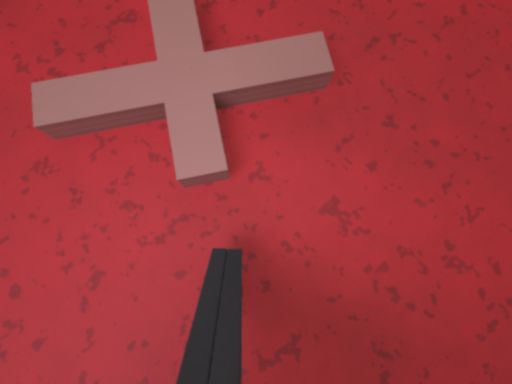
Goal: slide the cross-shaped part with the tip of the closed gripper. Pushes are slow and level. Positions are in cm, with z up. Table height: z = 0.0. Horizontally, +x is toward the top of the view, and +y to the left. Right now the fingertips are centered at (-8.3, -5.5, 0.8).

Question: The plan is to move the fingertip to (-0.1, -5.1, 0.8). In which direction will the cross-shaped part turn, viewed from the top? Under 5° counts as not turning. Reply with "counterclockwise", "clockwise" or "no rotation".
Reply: counterclockwise

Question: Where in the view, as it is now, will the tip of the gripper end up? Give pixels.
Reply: (221, 86)

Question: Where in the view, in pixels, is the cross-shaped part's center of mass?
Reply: (188, 86)

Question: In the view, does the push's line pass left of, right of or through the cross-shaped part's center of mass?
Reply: Right of it
